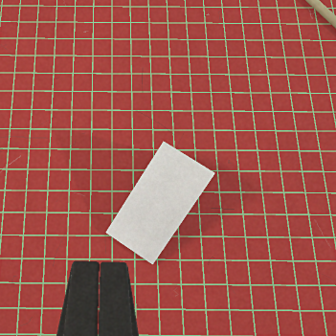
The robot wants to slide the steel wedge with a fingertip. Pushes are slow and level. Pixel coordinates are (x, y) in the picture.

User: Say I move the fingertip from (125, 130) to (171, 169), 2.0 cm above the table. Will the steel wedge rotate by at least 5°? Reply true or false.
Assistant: true
